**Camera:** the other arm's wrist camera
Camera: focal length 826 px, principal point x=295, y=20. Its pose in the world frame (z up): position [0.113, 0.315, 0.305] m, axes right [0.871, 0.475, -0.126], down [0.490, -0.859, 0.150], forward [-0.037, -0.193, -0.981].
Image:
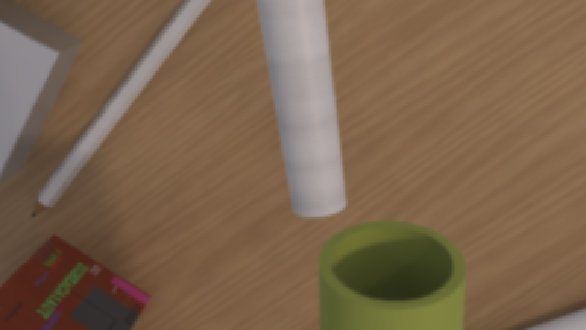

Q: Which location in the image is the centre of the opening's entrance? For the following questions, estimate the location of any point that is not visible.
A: x=391, y=261
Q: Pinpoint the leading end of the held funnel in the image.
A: x=319, y=207
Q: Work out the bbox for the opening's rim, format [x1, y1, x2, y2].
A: [330, 226, 453, 300]
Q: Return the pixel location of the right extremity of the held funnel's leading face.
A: x=346, y=204
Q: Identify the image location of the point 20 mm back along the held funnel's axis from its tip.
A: x=296, y=40
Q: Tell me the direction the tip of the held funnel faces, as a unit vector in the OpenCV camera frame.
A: [0.14, 0.98, 0.14]
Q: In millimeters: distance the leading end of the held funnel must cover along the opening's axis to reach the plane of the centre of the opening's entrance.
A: 7.7 mm
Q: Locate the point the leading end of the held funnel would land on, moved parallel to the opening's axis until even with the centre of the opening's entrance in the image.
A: x=320, y=262
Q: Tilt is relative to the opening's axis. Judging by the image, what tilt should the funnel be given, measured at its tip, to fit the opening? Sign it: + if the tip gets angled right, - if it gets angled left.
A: -7.2°
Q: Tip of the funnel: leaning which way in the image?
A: Right
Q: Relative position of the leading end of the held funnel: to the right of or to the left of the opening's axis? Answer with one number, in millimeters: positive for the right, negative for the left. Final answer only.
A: -8.5
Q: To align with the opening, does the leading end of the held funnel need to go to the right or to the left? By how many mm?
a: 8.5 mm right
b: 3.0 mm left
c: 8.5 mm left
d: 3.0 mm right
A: a
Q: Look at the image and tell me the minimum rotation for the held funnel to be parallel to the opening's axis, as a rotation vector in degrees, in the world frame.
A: [8, 6, -8]
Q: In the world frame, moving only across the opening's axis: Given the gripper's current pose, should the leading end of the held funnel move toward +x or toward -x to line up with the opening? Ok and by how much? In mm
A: +x, 7.3 mm
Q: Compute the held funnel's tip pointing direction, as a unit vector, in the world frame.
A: [0.60, -0.80, -0.01]
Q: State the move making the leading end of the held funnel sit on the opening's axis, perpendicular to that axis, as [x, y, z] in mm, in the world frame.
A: [7.3, 4.2, -1.0]
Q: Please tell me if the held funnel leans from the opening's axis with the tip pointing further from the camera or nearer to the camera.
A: nearer
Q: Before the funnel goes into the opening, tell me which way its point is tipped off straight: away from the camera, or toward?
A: Toward
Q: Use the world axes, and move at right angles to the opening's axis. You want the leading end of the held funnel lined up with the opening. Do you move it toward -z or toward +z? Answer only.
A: -z
